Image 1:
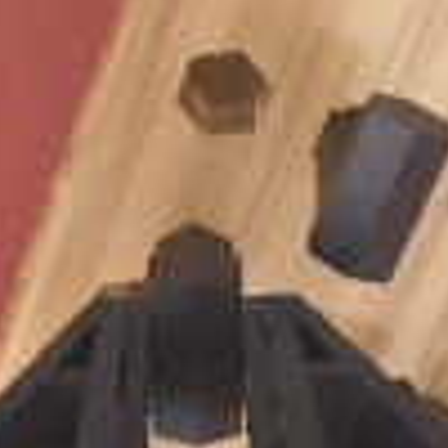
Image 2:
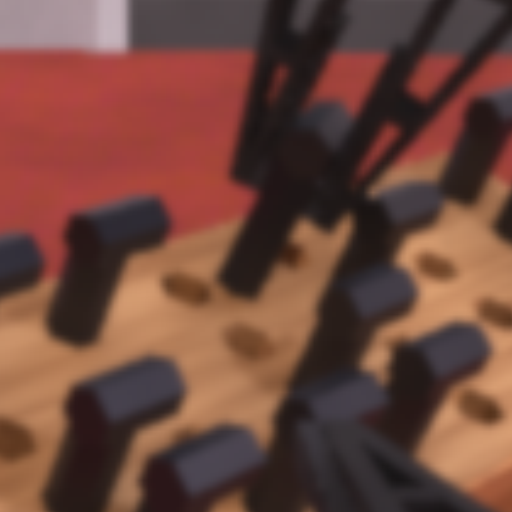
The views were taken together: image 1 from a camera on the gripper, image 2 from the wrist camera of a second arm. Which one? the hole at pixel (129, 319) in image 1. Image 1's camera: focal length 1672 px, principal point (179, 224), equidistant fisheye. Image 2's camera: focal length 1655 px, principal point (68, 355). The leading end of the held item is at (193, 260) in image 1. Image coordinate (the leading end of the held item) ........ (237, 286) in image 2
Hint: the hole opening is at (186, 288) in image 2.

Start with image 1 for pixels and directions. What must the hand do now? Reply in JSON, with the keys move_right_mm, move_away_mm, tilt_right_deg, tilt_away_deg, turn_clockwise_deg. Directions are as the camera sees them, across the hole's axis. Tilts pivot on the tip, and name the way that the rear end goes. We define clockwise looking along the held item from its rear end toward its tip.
{"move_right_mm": -5.8, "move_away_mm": 8.7, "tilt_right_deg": -3, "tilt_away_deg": 4, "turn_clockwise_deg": 23}
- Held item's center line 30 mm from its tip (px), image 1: (197, 370)
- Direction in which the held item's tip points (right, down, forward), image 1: [0.00, -0.32, 0.95]
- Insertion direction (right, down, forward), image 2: [-0.27, 0.76, 0.60]
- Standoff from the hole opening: 1 mm
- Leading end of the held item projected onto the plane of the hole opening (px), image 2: (236, 289)
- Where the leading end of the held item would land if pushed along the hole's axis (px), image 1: (194, 258)
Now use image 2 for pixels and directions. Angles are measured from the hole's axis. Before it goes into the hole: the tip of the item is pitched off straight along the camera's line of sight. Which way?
Toward the lens
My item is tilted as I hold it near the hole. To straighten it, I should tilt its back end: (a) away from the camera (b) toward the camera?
b
